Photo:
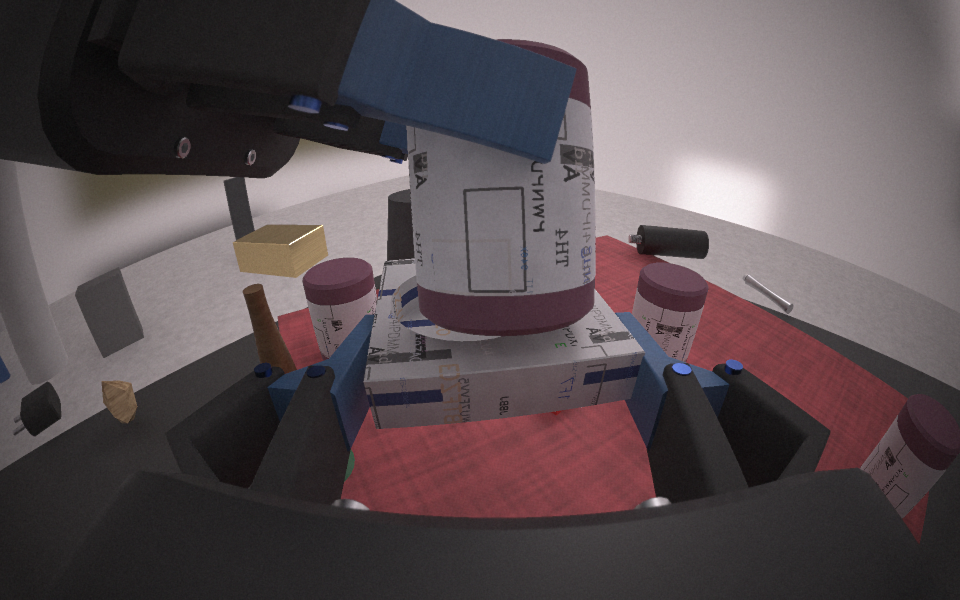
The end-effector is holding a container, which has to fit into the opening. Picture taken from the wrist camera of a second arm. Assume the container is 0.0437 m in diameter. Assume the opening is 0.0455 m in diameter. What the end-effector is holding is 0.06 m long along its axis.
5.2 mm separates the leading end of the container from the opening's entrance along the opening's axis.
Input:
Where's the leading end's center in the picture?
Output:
(506, 308)
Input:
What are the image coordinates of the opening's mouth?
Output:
(467, 296)
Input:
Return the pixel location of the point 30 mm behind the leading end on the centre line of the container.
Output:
(502, 187)
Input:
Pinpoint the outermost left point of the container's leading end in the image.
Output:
(428, 311)
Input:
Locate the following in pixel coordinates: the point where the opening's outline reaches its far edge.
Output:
(469, 264)
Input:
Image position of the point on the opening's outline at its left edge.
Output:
(391, 296)
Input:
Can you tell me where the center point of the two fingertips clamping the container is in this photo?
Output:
(534, 136)
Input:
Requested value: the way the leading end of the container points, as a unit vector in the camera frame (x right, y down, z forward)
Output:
[0.05, 0.96, 0.27]
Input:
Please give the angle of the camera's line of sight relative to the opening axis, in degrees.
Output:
61°
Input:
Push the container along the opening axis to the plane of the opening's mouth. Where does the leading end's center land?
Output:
(506, 325)
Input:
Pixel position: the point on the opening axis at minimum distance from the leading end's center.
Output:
(466, 280)
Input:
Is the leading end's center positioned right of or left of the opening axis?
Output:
Right
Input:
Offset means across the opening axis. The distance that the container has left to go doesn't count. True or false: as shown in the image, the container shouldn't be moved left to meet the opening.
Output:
False
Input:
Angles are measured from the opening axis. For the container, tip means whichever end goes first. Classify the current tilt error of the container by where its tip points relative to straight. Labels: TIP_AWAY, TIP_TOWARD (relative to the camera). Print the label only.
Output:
TIP_TOWARD
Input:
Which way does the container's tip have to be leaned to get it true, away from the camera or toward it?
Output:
Away
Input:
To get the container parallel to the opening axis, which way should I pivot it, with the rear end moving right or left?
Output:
Right
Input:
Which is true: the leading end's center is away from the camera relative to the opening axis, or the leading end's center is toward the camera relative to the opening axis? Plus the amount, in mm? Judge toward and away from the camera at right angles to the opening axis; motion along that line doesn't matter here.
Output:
Toward, 16 mm
